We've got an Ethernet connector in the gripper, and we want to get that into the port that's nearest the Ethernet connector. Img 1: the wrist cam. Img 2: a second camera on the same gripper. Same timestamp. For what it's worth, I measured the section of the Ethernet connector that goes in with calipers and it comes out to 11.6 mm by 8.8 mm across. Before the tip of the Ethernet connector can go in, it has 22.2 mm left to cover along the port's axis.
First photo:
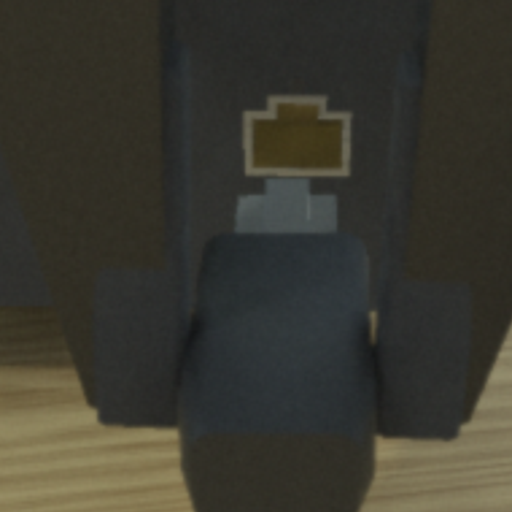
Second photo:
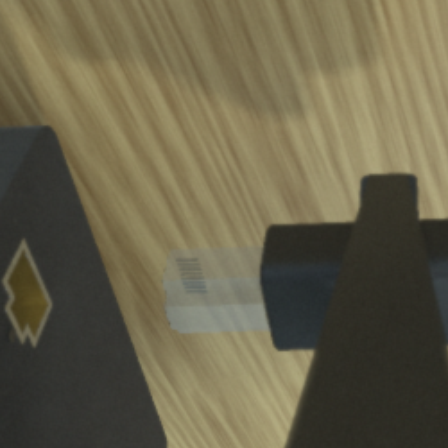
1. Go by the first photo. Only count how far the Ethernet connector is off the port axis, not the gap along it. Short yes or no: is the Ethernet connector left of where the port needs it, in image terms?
Yes
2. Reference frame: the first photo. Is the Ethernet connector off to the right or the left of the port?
It's off to the left.
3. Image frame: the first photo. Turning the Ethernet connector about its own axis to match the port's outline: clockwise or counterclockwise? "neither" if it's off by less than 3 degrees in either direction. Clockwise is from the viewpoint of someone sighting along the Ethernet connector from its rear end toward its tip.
neither
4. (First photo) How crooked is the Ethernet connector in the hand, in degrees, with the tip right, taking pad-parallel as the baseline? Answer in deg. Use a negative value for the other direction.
0
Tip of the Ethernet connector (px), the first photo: [287, 219]
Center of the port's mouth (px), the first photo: [297, 144]
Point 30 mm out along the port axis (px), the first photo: [293, 249]
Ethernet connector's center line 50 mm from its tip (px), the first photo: [275, 479]
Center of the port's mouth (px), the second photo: [28, 293]
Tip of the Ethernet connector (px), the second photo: [173, 291]
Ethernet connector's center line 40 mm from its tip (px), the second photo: [434, 283]
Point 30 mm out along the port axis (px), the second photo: [223, 287]
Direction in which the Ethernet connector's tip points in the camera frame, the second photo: [-1.00, 0.04, 0.03]
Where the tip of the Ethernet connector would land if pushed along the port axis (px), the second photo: [30, 296]
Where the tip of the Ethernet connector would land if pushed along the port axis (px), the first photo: [291, 145]
